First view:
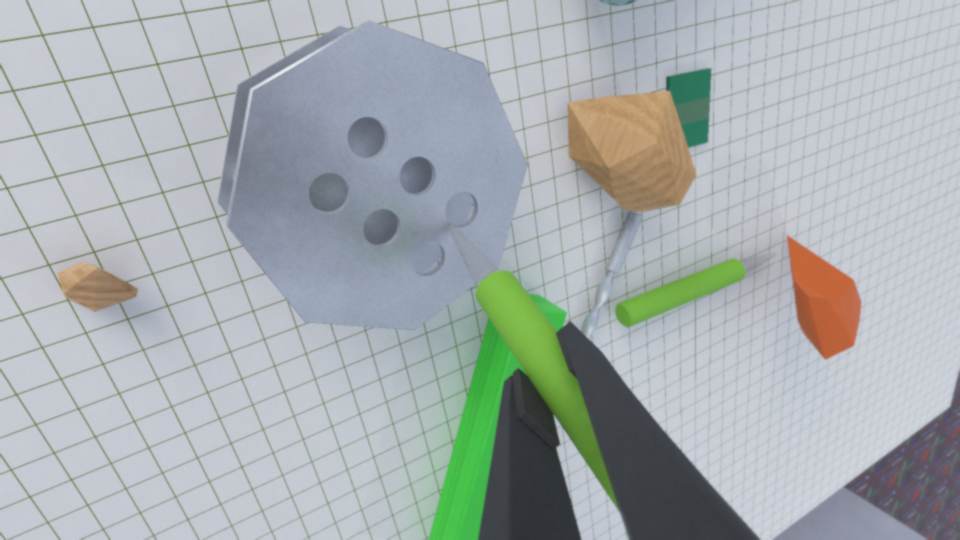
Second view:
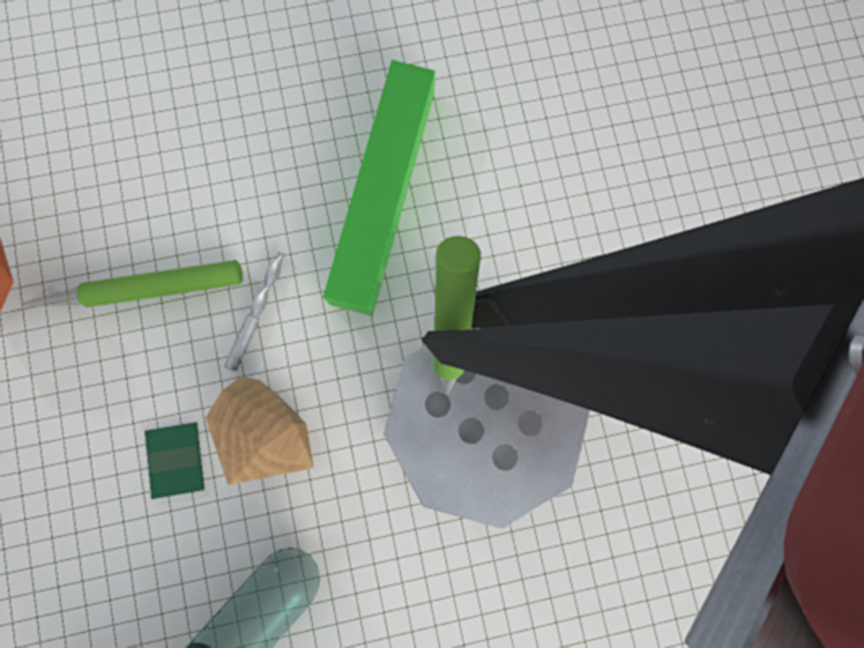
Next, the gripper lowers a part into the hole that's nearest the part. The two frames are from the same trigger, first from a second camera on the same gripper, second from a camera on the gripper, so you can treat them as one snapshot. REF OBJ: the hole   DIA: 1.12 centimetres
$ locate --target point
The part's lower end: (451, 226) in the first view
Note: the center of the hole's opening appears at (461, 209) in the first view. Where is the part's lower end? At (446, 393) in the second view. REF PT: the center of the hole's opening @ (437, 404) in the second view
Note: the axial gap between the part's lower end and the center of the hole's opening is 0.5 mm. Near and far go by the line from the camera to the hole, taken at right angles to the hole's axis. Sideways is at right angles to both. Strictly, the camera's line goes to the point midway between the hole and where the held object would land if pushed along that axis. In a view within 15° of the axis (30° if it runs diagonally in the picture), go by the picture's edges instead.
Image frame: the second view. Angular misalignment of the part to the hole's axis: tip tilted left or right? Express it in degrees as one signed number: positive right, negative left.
1
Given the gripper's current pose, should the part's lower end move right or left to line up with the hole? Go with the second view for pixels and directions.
Left
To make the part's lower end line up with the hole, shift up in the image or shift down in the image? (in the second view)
Down
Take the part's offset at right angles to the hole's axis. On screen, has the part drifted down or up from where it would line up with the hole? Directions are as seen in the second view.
Up
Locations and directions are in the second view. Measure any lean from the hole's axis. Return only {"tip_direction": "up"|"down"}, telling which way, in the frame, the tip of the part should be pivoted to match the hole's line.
{"tip_direction": "up"}
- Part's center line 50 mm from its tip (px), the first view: (533, 341)
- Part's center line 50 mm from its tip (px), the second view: (451, 341)
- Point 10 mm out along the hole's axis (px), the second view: (438, 404)
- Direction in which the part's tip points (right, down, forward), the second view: [-0.01, 0.46, 0.89]
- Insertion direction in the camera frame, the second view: [-0.02, 0.13, 0.99]
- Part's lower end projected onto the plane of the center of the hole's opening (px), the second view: (446, 393)
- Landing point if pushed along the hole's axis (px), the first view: (450, 226)
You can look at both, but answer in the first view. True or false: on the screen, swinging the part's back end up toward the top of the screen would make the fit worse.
False
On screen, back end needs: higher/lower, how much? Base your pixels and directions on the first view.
Higher, 17°
